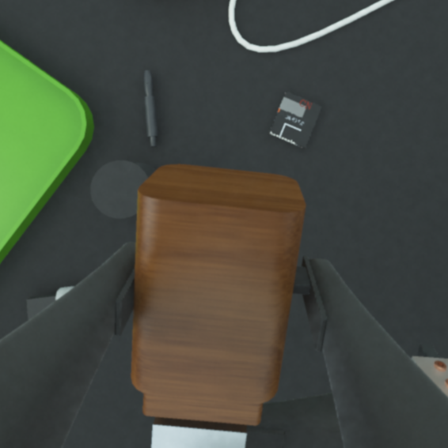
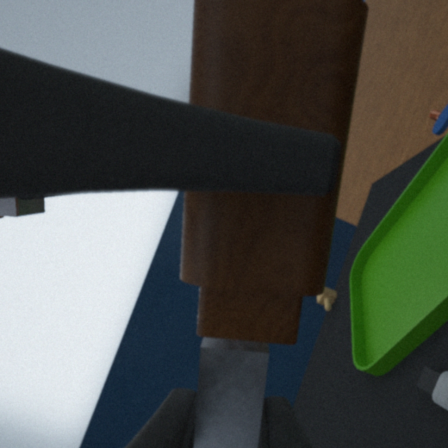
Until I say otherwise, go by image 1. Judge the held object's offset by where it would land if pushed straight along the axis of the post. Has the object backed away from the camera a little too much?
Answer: Yes
